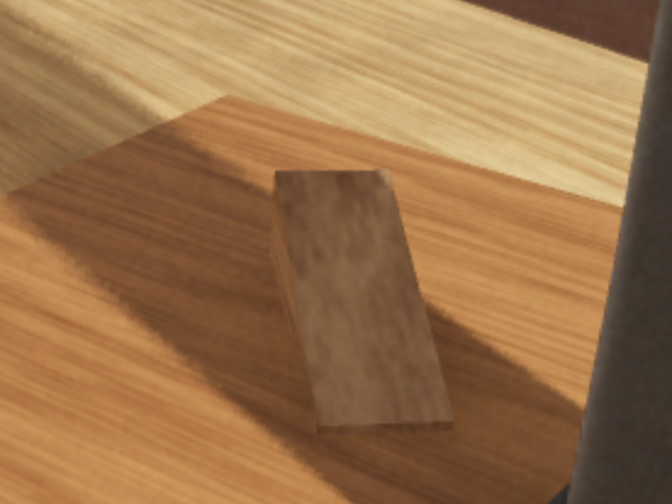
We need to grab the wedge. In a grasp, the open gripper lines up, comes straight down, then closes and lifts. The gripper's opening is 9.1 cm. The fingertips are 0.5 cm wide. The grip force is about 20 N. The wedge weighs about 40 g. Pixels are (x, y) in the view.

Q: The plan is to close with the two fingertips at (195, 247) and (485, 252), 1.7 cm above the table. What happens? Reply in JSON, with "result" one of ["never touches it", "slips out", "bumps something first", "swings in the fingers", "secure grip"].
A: {"result": "secure grip"}
